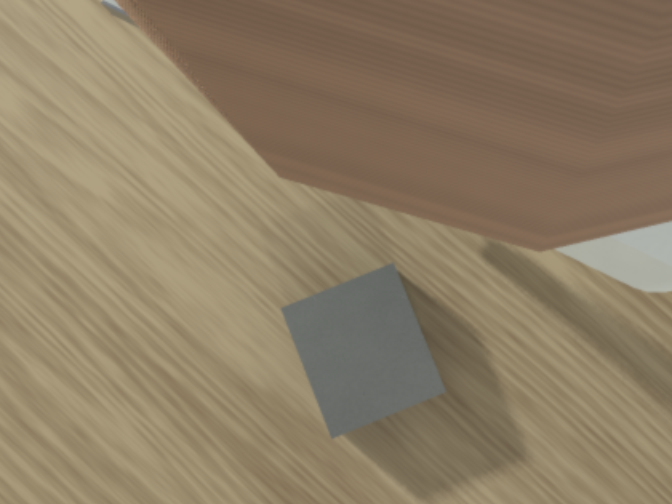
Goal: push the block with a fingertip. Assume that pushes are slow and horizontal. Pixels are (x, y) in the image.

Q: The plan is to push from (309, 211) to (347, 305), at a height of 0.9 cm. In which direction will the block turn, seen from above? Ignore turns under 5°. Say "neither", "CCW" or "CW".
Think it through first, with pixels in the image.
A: In the image, it goes mostly down.
The center of mass is at (364, 349).
The push's line passes through the center of mass.
Pushing down, through the center of mass, slides it with almost no turn.
Answer: neither
